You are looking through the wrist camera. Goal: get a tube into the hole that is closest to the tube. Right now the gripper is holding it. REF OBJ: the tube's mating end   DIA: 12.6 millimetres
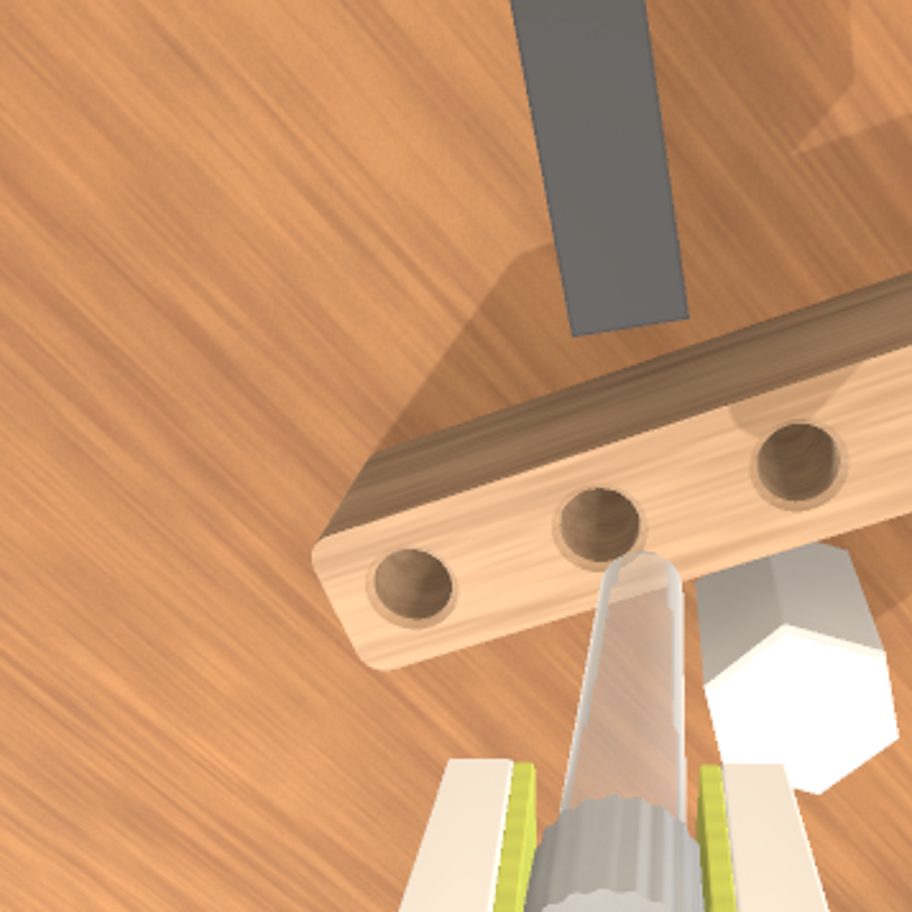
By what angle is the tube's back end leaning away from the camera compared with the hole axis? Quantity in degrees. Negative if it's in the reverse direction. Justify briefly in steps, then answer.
If it were straight, the tube would be seen about 27° from end-on
It's seen about 20° from end-on
Its back end leans 27 - 20 = 7° nearer to the camera, so its leading end points further from the camera
So: -7
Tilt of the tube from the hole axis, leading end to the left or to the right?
right
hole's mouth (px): [599, 528]
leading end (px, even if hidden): [641, 587]
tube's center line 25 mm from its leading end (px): [636, 651]
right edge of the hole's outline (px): [640, 530]
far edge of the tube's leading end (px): [639, 621]
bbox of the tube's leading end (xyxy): [605, 552, 678, 621]
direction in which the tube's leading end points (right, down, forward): [0.05, -0.32, 0.95]
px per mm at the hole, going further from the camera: 5.4
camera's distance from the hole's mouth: 19.9 cm
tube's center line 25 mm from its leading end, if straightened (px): [640, 671]
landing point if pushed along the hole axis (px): [642, 530]
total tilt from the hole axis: 7 degrees
